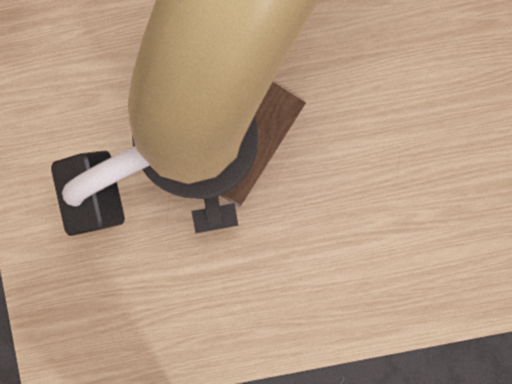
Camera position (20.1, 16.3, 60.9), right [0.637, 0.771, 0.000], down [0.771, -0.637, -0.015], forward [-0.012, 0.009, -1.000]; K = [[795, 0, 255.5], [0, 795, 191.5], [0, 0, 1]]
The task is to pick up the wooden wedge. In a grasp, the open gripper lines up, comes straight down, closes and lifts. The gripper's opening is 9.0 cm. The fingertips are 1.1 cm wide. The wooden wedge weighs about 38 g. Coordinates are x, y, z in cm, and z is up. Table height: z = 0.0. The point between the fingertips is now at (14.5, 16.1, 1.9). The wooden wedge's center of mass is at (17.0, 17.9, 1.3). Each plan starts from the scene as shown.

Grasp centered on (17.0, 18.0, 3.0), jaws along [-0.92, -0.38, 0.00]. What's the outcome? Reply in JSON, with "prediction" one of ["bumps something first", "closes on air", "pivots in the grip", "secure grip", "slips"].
{"prediction": "closes on air"}

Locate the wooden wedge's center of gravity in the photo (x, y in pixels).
(245, 157)

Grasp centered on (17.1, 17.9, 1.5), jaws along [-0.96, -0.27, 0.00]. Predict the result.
It's held firmly, and lifts cleanly.

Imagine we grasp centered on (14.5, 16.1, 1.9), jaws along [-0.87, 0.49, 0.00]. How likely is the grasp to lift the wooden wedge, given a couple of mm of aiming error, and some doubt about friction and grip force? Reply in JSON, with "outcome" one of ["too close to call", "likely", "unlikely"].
{"outcome": "unlikely"}

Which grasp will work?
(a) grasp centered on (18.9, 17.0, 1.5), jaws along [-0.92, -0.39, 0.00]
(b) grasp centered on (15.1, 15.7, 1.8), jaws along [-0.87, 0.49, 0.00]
(a)

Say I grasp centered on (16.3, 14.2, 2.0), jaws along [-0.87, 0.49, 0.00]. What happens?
It slips out as the fingers close.

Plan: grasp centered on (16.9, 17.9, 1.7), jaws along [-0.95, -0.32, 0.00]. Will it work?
Yes.

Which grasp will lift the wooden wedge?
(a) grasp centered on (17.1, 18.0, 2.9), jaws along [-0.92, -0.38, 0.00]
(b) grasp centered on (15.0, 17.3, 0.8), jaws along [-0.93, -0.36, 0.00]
(b)
